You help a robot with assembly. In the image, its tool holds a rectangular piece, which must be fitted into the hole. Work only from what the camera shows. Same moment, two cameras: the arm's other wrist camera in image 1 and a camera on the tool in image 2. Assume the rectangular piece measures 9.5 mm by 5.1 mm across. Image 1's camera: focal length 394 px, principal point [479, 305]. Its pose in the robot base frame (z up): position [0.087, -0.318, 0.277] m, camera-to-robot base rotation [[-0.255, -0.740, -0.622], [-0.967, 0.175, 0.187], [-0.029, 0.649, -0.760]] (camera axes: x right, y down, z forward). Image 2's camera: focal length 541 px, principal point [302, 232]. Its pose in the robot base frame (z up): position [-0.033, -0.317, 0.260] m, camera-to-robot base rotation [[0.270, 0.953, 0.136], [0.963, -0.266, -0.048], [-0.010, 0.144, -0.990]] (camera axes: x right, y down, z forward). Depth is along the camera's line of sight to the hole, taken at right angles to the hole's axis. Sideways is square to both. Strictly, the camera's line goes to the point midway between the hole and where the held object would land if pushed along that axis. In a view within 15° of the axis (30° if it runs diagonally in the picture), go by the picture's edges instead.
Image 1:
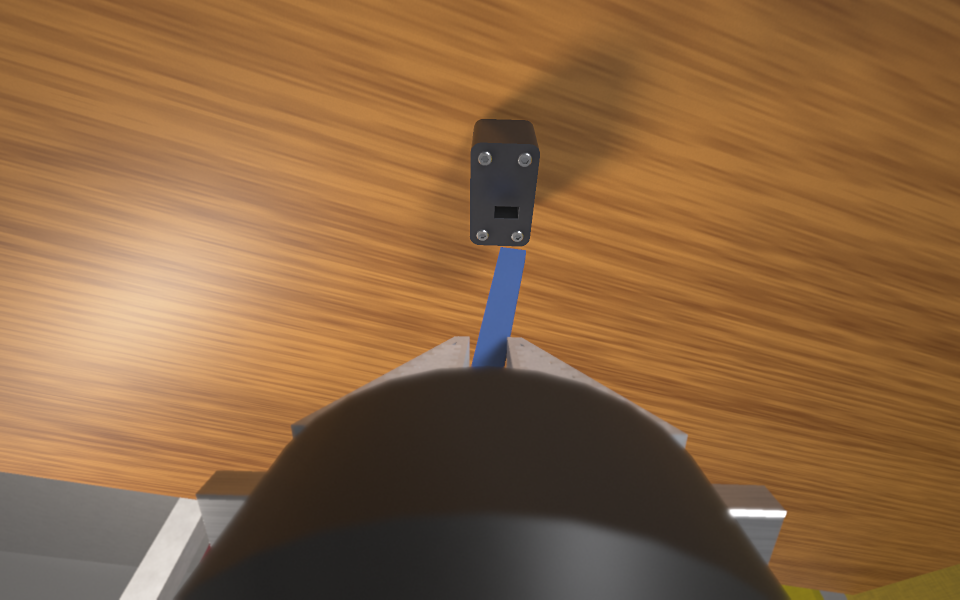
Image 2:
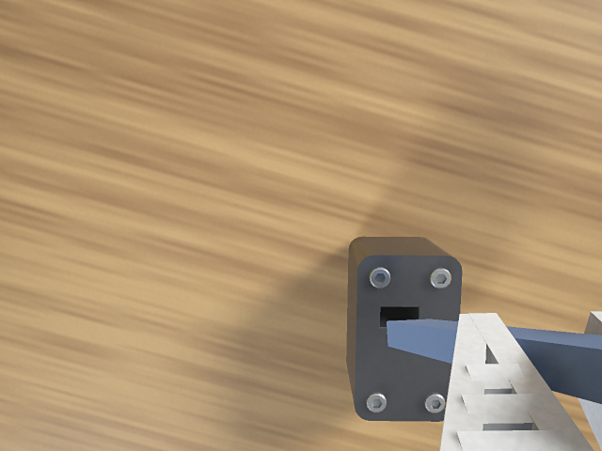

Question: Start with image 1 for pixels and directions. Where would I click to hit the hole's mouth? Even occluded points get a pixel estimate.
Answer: [506, 212]

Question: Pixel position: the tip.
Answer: [513, 252]

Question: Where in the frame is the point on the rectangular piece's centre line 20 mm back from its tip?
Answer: [504, 294]

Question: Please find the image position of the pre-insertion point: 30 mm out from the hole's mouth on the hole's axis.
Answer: [508, 252]

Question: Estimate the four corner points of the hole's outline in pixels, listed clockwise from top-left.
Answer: [495, 206], [519, 207], [517, 219], [494, 218]

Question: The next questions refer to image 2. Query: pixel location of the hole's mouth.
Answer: [399, 317]

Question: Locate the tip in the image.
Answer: [408, 332]

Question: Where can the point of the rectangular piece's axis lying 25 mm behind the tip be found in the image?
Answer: [463, 341]

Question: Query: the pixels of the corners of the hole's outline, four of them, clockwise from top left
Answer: [380, 307], [419, 307], [418, 327], [379, 327]

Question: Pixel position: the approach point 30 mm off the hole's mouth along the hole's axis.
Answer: [425, 363]

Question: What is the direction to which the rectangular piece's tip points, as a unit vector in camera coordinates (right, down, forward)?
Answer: [-0.17, 0.12, 0.98]

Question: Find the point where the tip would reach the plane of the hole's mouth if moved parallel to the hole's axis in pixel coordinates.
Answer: [391, 301]

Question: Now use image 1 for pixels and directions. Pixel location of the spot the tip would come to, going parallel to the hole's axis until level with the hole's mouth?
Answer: [511, 221]

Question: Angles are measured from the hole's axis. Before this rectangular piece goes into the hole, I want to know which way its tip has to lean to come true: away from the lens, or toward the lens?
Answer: Away from the lens

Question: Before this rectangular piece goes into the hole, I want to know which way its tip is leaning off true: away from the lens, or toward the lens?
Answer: Toward the lens

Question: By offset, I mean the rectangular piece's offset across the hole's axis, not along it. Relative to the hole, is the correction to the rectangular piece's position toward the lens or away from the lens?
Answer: Toward the lens

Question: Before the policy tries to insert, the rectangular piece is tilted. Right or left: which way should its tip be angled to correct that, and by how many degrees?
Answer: Left, 12 degrees

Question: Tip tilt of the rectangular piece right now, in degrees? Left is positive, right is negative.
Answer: -12°

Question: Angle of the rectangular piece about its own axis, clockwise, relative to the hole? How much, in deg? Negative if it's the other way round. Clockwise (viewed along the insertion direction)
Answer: -2
